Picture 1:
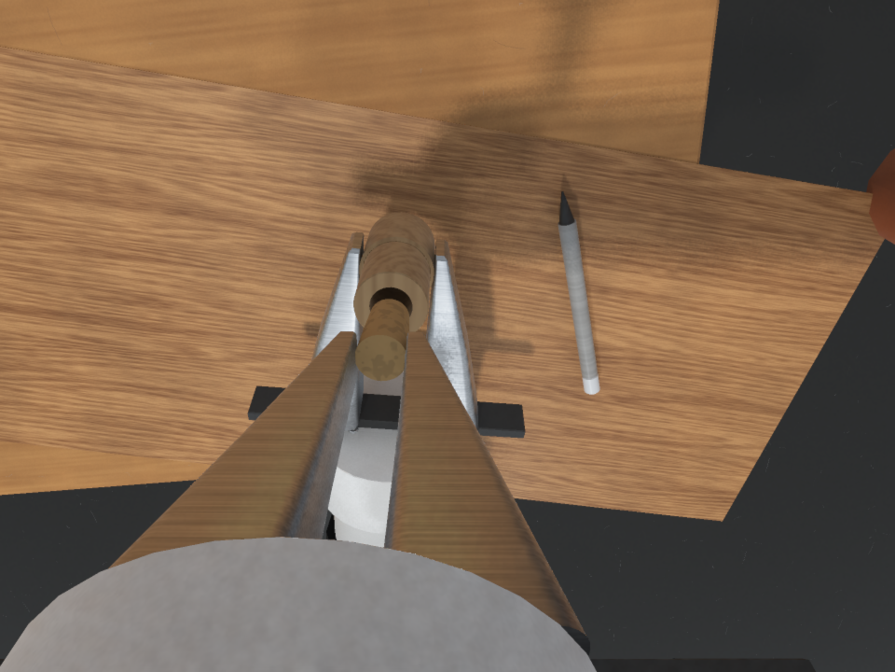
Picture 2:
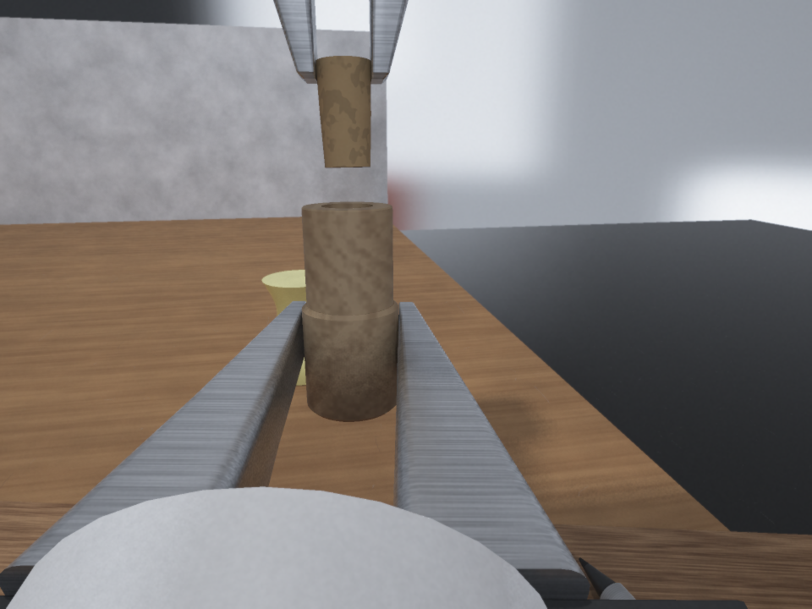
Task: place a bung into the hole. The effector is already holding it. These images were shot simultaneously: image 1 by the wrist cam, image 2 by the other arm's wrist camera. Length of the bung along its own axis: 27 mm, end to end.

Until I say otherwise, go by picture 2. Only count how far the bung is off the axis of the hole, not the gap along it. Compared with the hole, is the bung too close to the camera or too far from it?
Too far

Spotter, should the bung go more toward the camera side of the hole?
Yes

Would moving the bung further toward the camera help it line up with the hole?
Yes

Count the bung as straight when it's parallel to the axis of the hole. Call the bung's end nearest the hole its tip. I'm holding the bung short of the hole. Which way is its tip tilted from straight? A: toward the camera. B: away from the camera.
A

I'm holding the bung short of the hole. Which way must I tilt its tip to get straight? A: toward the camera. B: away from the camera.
B

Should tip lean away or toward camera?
away
